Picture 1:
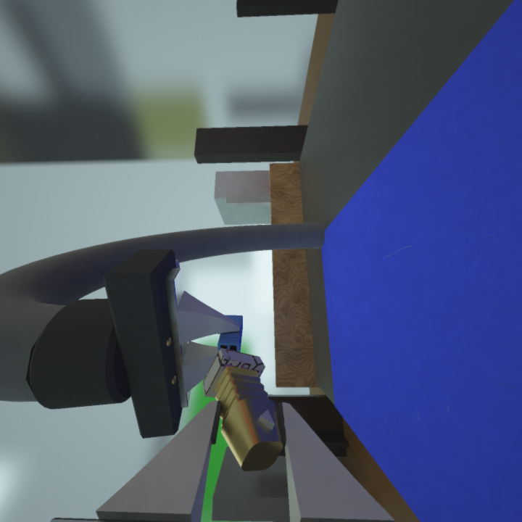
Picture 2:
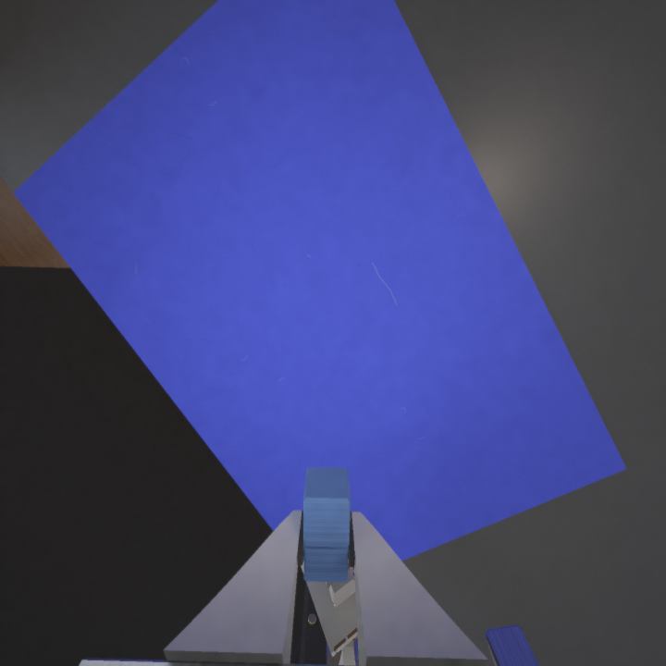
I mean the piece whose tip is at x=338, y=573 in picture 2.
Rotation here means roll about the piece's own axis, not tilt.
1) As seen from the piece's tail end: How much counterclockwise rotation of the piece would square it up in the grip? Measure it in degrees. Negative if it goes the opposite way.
27.1

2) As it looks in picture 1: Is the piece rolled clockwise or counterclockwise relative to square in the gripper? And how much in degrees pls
Clockwise, 27.1°
